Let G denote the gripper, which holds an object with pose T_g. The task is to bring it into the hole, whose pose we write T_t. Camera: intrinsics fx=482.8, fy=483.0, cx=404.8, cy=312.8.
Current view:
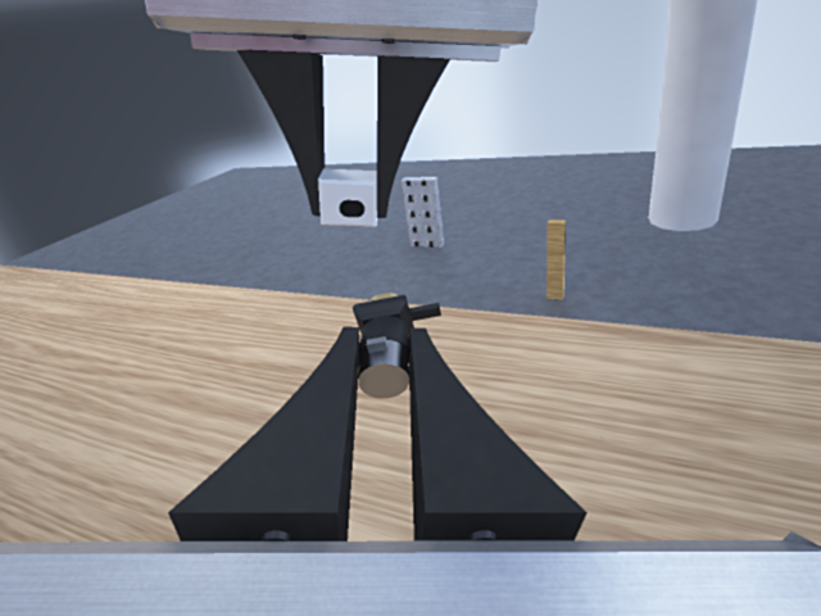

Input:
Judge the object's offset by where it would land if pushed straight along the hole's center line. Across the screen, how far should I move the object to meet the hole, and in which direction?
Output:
18.7 mm to the left

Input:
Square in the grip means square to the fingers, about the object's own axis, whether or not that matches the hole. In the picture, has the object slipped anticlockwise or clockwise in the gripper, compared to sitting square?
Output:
anticlockwise

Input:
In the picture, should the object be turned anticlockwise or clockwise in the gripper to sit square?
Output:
clockwise

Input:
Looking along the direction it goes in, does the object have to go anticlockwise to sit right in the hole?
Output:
No

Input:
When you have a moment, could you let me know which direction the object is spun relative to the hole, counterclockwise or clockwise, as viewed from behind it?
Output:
Counterclockwise

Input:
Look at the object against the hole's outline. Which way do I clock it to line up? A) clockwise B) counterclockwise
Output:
A

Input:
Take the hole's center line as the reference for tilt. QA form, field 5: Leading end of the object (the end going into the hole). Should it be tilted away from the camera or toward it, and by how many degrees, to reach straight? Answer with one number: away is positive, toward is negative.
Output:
3°

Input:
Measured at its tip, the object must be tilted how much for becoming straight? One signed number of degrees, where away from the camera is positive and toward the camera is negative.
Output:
+3°

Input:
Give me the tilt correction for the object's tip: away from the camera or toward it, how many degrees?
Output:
Away from the camera, 3°

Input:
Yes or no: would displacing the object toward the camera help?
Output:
Yes

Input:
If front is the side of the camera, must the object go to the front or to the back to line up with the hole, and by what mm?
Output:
To the front, 4.2 mm.

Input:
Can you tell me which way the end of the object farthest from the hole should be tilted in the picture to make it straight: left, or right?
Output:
Left
